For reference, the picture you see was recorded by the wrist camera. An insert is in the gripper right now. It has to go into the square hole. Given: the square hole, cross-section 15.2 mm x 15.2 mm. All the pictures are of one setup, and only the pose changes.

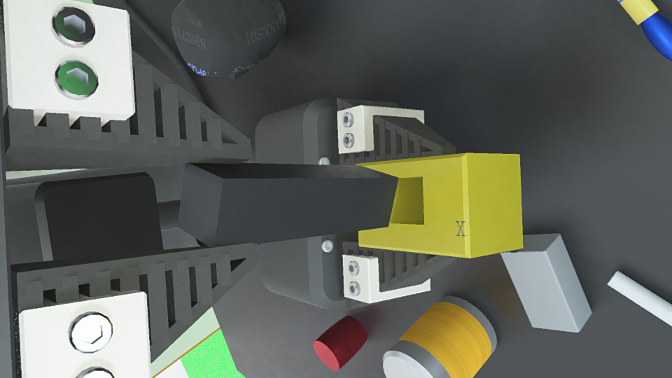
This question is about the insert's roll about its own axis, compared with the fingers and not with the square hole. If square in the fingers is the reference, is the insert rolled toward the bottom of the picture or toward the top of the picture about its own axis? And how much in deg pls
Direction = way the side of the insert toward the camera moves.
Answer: Down, 21°

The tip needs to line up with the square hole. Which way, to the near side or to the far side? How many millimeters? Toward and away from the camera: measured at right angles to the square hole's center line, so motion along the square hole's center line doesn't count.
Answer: Far side, 6.8 mm

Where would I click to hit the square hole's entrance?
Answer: (405, 200)

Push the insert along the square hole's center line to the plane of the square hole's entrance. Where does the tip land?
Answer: (421, 193)

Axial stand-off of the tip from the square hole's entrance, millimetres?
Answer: 20.1 mm

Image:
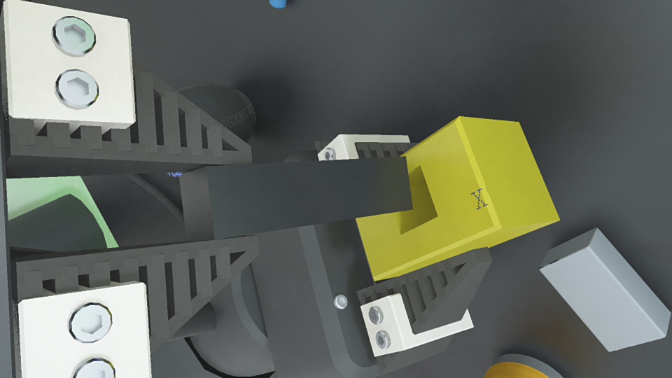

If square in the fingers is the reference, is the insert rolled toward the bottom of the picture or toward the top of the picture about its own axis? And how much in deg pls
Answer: Up, 1°

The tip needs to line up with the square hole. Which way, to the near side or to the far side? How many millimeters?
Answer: Near side, 2.4 mm

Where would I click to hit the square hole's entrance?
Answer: (410, 200)

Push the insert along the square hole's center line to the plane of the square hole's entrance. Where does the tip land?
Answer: (403, 185)

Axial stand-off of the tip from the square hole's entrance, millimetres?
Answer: 5.0 mm
